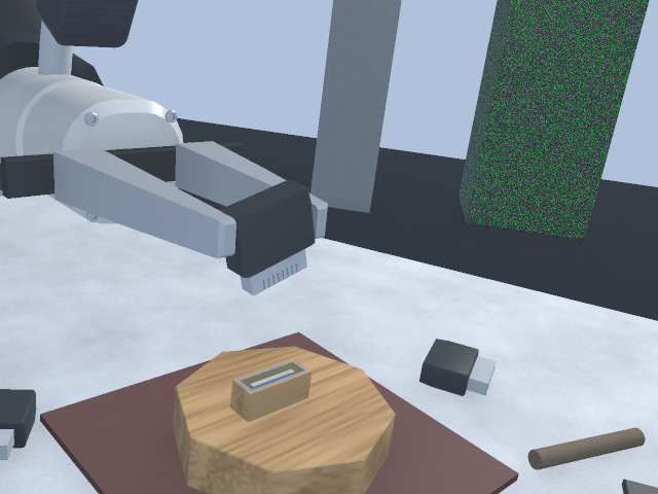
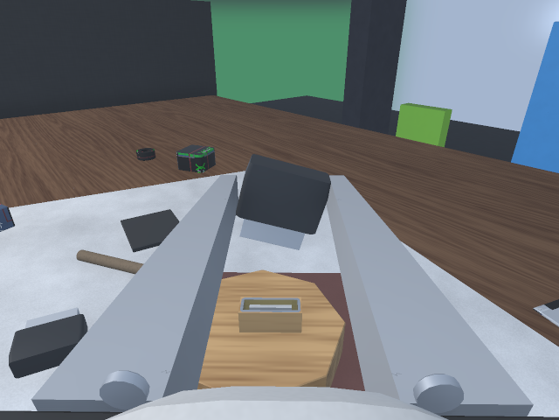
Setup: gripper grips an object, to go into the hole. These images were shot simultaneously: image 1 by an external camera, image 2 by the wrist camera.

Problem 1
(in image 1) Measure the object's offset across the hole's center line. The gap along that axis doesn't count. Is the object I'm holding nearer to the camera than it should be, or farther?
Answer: It's farther than it should be.
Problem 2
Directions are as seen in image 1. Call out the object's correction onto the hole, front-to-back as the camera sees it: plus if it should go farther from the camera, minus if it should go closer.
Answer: -2.8 mm
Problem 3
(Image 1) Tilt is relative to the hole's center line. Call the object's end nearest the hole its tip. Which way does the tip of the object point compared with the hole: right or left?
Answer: Right
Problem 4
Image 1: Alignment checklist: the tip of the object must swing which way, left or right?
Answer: left
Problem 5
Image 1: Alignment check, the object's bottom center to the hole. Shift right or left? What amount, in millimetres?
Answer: 2.7 mm right
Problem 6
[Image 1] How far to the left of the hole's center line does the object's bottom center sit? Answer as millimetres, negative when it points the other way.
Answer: +2.7
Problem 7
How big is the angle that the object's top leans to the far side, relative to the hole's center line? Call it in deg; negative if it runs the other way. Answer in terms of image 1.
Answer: -9.8
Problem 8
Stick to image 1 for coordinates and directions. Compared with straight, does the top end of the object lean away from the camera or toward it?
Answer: toward
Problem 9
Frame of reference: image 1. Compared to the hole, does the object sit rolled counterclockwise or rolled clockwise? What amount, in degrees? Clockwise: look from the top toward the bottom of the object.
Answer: 0.0°
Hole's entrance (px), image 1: (273, 375)
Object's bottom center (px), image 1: (275, 278)
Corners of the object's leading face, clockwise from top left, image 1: (242, 289), (295, 261), (307, 267), (253, 296)
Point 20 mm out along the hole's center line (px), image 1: (278, 323)
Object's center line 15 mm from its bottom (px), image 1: (270, 238)
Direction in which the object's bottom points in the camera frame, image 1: [0.07, 0.86, 0.51]
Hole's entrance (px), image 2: (270, 304)
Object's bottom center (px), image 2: (269, 239)
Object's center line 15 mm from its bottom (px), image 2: (280, 204)
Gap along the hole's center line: 35.1 mm
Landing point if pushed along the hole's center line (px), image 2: (270, 311)
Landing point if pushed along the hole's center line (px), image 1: (265, 370)
